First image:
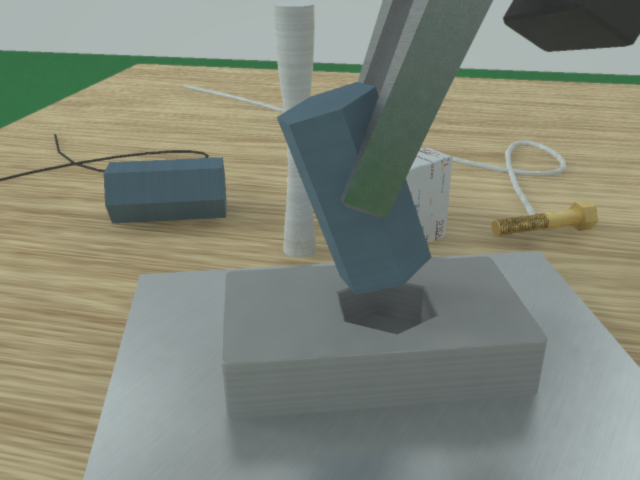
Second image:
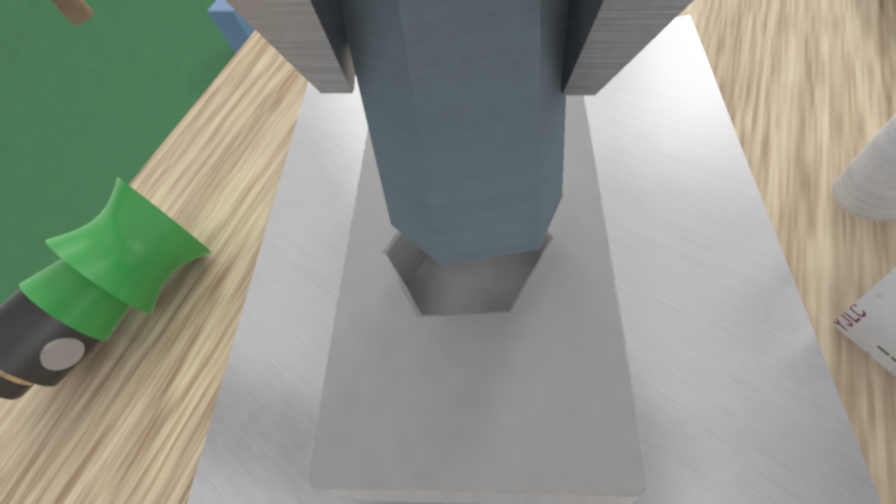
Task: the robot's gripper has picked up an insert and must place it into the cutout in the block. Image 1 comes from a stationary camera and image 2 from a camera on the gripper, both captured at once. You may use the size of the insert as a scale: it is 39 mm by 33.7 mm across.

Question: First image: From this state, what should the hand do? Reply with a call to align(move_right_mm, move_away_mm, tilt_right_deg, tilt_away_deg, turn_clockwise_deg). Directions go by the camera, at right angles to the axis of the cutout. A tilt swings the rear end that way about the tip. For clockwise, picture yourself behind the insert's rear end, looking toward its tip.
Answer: align(1.2, -5.3, 20, 0, 12)
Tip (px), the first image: (384, 267)
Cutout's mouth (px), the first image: (386, 303)
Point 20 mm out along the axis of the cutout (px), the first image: (388, 260)
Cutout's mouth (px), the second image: (464, 245)
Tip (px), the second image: (476, 210)
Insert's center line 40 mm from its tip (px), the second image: (458, 17)
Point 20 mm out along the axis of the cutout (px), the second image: (447, 196)
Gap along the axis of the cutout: 13.8 mm
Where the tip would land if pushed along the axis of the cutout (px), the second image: (485, 243)
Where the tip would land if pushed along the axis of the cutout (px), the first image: (383, 296)
